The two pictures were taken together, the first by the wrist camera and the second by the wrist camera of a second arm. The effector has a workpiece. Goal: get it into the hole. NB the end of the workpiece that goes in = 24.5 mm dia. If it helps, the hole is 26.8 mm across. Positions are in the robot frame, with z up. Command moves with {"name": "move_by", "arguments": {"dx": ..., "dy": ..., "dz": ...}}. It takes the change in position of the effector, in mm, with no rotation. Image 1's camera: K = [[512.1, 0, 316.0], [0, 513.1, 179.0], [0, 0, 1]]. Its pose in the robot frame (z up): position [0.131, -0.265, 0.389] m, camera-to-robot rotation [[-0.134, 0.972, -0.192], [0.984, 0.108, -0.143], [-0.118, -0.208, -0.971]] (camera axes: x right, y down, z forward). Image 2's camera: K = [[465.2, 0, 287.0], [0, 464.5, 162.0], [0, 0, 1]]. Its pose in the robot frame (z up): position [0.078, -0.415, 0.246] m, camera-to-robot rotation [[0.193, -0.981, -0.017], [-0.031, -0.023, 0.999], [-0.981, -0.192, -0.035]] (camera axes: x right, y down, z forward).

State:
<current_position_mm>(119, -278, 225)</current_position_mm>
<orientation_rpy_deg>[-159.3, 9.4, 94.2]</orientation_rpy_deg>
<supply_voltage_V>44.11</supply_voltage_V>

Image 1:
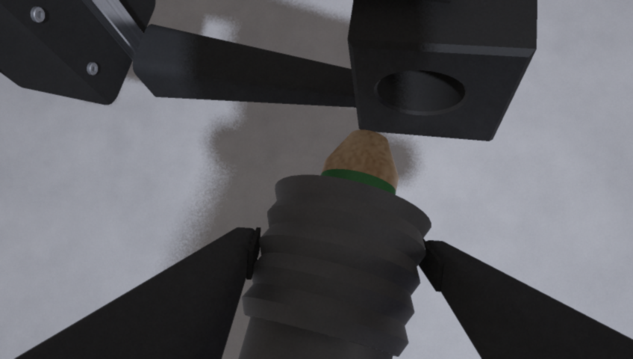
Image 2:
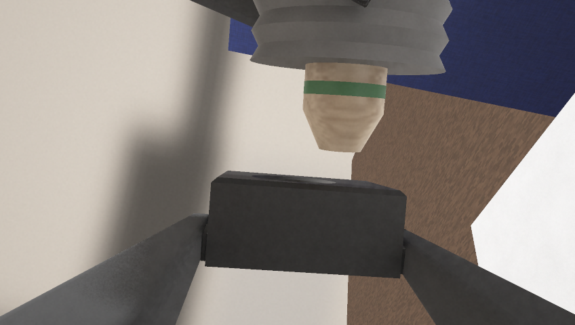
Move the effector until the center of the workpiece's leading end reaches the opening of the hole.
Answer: {"name": "move_by", "arguments": {"dx": -12, "dy": 14, "dz": 11}}
